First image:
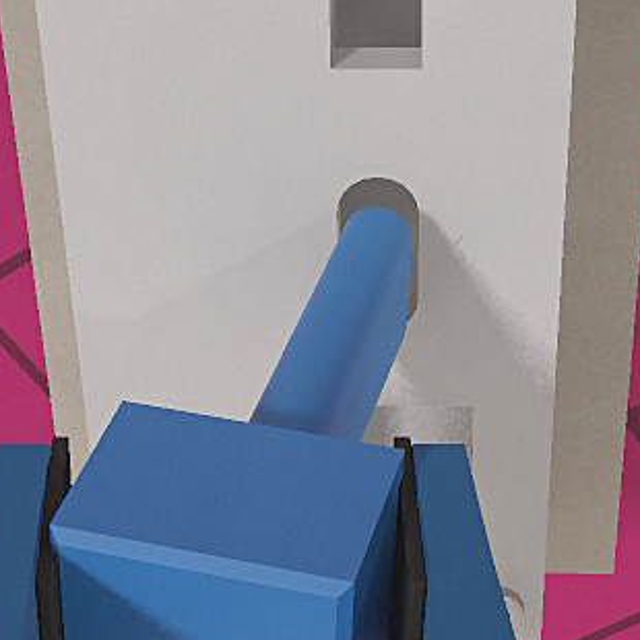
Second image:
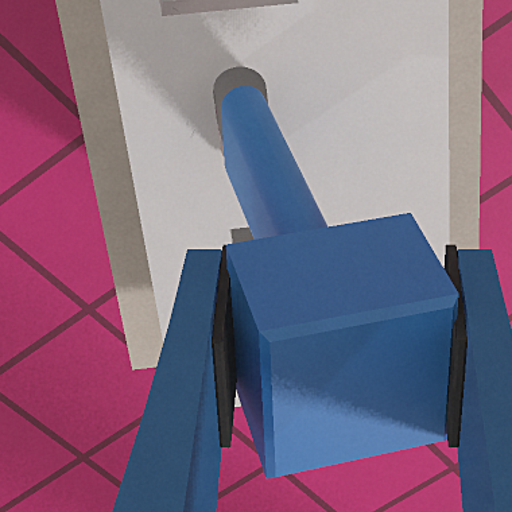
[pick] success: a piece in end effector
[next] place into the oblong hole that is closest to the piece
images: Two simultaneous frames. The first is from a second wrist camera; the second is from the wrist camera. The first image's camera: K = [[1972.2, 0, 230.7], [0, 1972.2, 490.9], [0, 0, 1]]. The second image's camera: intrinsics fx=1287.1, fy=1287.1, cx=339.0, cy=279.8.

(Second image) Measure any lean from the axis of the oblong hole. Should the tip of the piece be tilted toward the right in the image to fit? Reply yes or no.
yes
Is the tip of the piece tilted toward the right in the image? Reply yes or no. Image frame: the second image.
no
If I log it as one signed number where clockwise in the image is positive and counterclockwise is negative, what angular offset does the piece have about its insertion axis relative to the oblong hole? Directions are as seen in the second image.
3°
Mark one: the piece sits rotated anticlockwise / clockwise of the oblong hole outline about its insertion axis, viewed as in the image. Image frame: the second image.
clockwise
